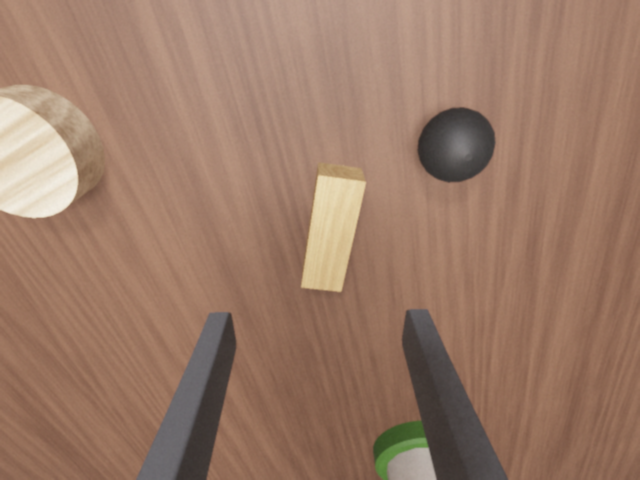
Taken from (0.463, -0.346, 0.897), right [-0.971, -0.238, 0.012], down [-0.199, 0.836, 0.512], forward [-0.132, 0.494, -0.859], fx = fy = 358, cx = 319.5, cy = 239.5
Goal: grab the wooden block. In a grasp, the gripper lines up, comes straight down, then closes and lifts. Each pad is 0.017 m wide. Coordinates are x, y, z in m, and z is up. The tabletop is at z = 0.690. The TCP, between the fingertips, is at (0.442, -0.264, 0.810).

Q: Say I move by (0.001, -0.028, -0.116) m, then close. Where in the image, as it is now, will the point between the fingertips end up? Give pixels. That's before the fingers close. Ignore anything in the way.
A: (327, 144)

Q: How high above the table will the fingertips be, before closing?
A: 0.004 m

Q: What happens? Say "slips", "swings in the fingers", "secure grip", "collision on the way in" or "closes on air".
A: closes on air
